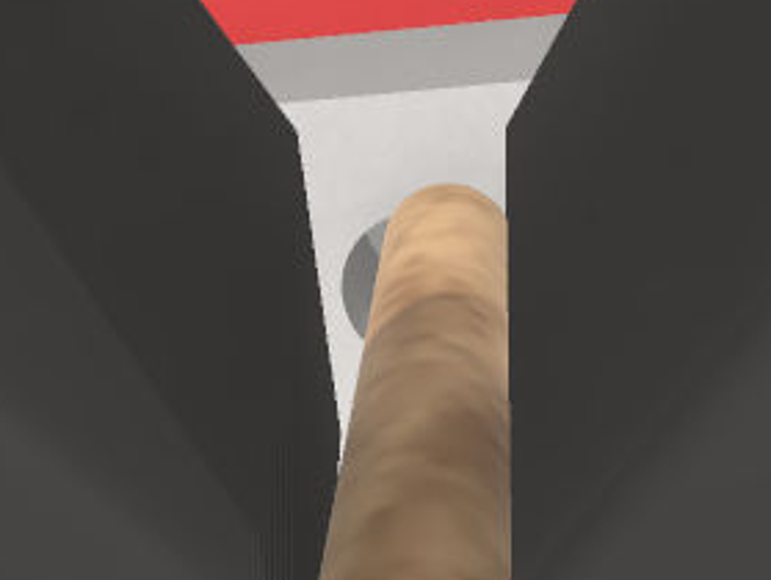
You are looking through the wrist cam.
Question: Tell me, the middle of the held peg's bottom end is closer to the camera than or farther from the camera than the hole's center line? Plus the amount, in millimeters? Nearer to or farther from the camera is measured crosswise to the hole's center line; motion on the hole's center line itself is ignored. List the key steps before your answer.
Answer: Tip at [449, 248], hole at [421, 290]
Gap along the axis ≈ 0.2 mm
Pushed straight in, it lands at [449, 247]
Its miss has a component of 46.9 px closer to the camera
Scale that way ≈ 16.79 px/mm
Offset = 46.9 / 16.79 = 2.8 mm
=> 2.8 mm closer

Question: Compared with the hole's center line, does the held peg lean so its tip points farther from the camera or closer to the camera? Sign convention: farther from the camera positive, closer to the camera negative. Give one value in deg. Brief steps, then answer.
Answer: If it were straight, the held peg would be seen about 18° from end-on
It's seen about 18° from end-on
Its tail end leans 18 - 18 = 0°
=> 0

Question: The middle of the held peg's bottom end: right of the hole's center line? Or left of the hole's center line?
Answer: right

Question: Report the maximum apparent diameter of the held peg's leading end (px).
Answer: 131

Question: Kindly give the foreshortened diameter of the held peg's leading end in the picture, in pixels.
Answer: 126

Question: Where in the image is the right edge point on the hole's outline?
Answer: [500, 302]

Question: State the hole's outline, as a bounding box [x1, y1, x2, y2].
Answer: [341, 211, 501, 366]

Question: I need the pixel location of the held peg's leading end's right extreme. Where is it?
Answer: [513, 257]

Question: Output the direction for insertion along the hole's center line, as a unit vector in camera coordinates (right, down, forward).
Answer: [0.01, -0.50, 0.86]

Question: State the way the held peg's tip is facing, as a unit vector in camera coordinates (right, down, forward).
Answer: [0.00, -0.51, 0.86]

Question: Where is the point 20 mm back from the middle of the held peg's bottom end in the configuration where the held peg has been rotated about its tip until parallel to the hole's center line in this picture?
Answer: [433, 378]

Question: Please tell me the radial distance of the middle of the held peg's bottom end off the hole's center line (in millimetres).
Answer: 3.1
